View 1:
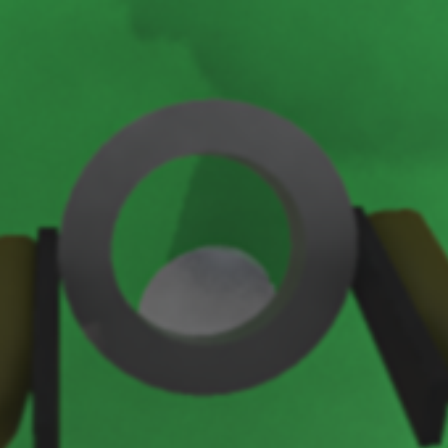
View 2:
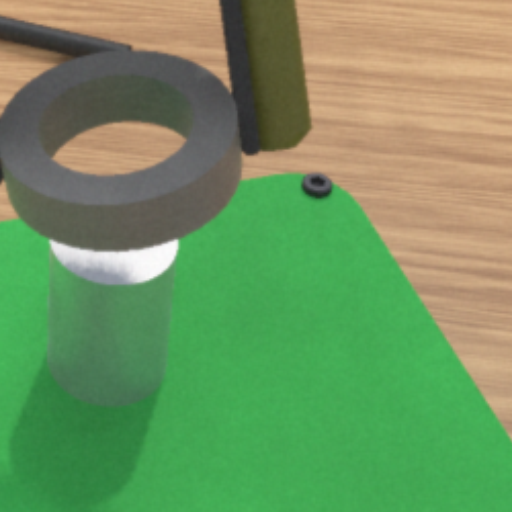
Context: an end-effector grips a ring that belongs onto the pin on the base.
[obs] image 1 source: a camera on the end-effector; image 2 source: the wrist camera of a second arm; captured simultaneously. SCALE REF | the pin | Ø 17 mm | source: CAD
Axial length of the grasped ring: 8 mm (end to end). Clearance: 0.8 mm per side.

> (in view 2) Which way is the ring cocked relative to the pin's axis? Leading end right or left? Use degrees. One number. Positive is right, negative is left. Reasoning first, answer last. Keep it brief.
Leading end at (122, 170)
10 mm back along its center line: (112, 107)
If it were straight, that would be at (126, 107)
The difference has a component of 13.7 px left
At about 8.58 px/mm, that's 13.7 / 8.58 = 1.6 mm
Its rear end leans asin(1.6 / 10) = 9° that way, so its leading end points right
So: +9
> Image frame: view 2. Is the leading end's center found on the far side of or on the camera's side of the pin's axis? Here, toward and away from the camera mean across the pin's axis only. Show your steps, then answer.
Leading end at (122, 170), pin at (113, 238)
Gap along the axis ≈ 21.0 mm
Pushed straight on, it lands at (115, 290)
Its miss has a component of 52.0 px towards the camera
Scale that way ≈ 5.48 px/mm
Offset = 52.0 / 5.48 = 9.5 mm
So: Camera's side
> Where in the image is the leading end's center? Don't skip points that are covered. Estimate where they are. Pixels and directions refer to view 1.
(201, 245)
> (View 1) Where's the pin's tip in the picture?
(208, 319)
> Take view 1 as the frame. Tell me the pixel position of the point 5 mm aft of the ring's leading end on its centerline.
(206, 247)
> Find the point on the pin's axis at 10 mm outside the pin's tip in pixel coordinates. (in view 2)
(116, 183)
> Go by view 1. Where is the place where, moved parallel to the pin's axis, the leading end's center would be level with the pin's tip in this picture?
(208, 241)
